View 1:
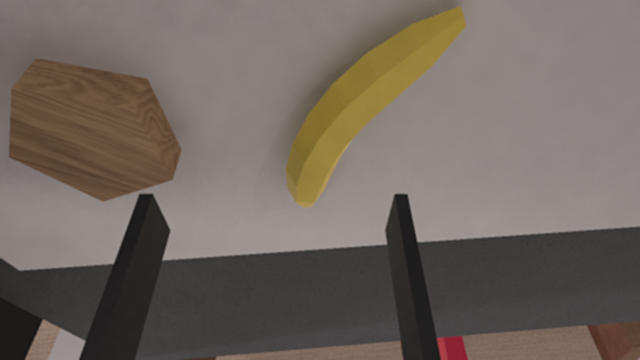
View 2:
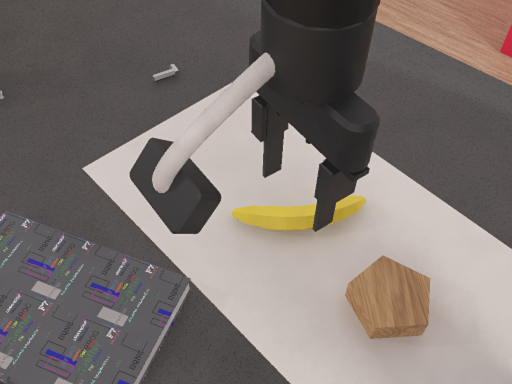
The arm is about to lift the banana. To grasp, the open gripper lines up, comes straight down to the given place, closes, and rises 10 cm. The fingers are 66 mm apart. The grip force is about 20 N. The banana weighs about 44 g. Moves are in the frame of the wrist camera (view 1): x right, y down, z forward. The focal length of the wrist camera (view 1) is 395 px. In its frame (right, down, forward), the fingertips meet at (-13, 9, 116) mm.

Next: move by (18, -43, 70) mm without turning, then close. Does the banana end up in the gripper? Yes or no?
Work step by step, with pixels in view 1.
Open fingertips: (260, 107) and (400, 107)
Their height above the table: 7 mm
Way in: clear.
The fingers overlap it by 16 mm from their tips.
Width at the pads: 36 mm
Once gripped, the pads press on it head-on.
Weight: about 44 g
Center of mass: (340, 127), 9 mm horizontally from the middle of where it's gripped
The pads can hold that.
Answer: Yes

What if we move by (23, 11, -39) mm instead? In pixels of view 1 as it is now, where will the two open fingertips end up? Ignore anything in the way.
(200, 282) and (539, 281)

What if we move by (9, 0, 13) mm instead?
(208, 207) and (410, 207)
